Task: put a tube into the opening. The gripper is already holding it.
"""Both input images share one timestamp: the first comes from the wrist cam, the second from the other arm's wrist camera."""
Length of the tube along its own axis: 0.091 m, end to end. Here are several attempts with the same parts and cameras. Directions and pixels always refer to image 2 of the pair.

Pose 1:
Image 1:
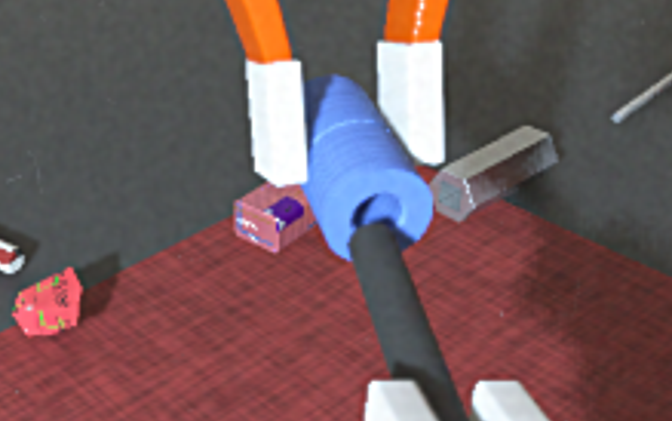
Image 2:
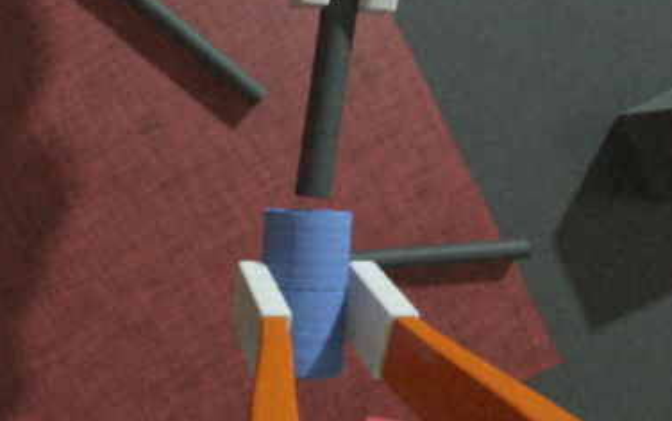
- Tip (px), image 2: (312, 197)
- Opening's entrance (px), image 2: (306, 211)
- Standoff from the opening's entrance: 3.7 mm

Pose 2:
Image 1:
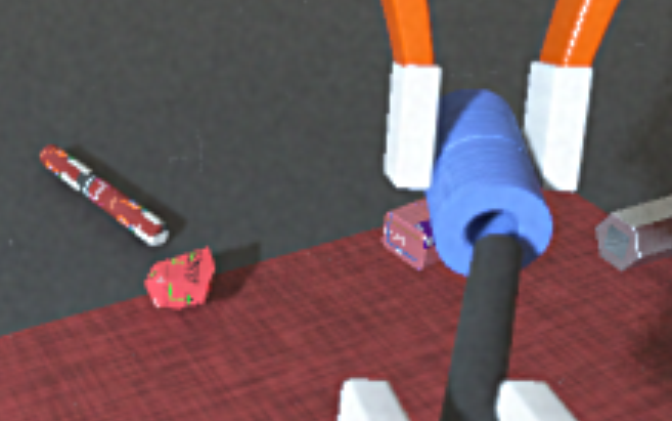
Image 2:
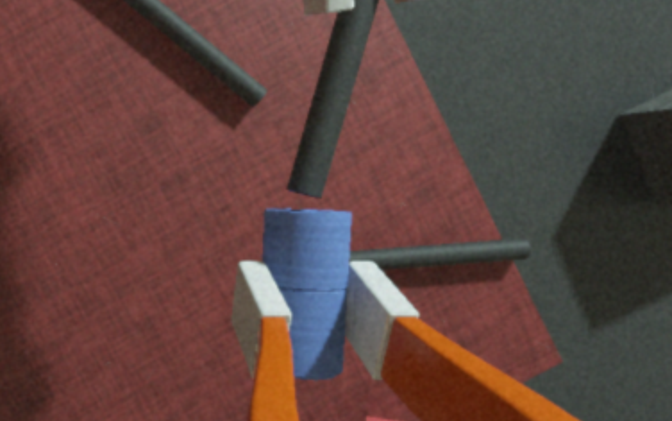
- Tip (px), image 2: (303, 194)
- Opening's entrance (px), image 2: (306, 211)
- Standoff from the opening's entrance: 4.6 mm

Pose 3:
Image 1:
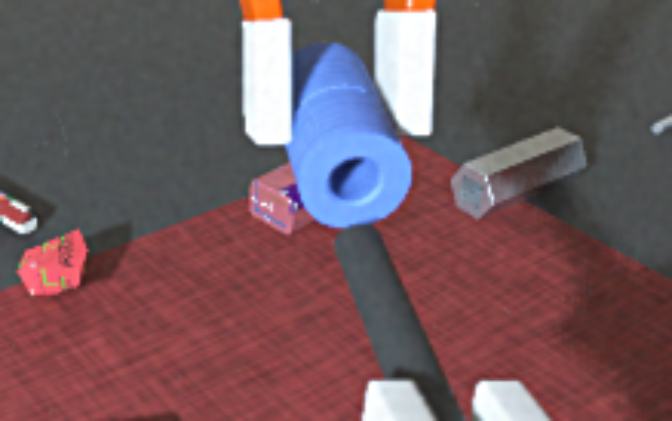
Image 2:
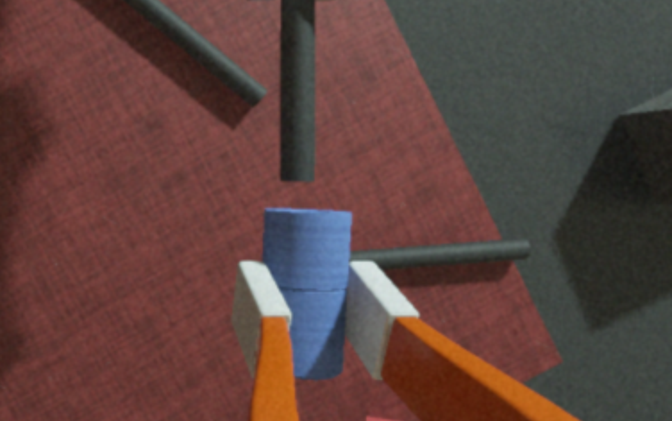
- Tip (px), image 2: (297, 181)
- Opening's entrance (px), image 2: (306, 211)
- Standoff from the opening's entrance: 8.0 mm

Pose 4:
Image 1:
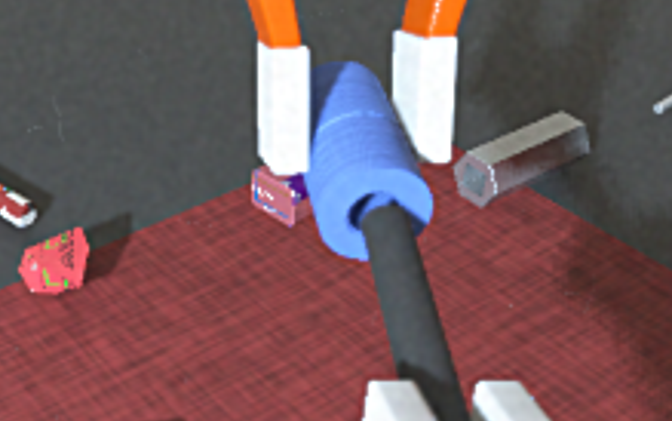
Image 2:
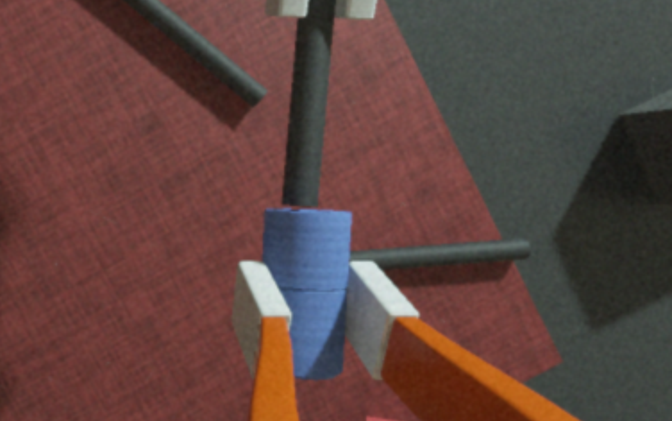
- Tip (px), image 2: (299, 205)
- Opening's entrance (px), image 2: (306, 211)
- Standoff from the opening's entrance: 1.3 mm
